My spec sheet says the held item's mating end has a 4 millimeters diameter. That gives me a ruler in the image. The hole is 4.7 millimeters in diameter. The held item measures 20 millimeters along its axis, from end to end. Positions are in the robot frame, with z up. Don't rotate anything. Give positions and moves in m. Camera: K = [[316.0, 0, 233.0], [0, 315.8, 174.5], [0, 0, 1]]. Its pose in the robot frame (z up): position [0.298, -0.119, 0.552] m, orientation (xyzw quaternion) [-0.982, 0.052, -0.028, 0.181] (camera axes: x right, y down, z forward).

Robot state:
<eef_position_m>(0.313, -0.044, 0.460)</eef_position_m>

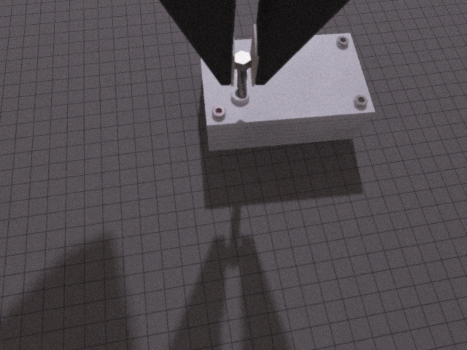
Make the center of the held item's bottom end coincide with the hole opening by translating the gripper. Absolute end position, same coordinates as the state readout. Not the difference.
(0.313, -0.039, 0.454)
